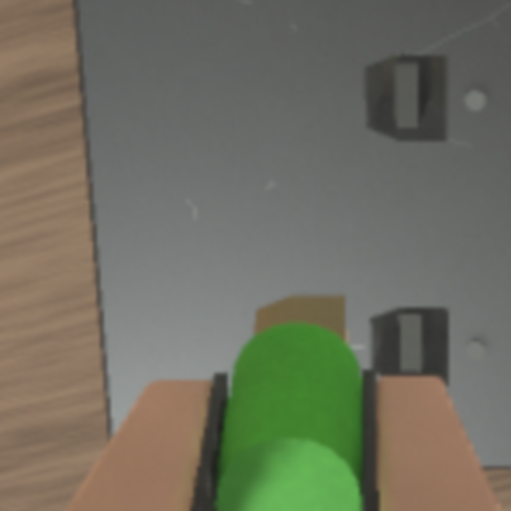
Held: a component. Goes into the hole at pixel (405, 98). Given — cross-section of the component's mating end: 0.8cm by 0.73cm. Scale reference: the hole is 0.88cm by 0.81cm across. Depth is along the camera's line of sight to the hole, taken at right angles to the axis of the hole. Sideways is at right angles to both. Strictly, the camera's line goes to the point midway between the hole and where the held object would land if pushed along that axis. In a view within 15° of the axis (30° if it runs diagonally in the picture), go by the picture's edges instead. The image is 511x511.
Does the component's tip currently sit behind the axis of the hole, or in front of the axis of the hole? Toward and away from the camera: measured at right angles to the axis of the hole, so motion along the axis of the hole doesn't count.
Behind
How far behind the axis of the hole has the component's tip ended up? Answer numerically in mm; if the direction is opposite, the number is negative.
+12
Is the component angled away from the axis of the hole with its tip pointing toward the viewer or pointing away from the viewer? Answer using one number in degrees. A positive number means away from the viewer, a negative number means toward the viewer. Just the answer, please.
+3
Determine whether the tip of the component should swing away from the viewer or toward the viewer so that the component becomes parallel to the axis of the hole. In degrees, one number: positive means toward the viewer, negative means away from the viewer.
+3
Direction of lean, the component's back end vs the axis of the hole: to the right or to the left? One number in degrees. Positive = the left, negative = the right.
-7
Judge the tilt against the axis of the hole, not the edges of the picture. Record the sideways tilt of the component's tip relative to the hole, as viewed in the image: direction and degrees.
Left, 7°
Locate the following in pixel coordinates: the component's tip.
[302, 339]
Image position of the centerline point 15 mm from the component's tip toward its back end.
[296, 417]
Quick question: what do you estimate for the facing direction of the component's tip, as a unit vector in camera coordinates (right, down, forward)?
[-0.03, -0.37, 0.93]
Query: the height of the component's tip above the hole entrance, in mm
35
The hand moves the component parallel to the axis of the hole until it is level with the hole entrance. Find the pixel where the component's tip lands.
[360, 201]
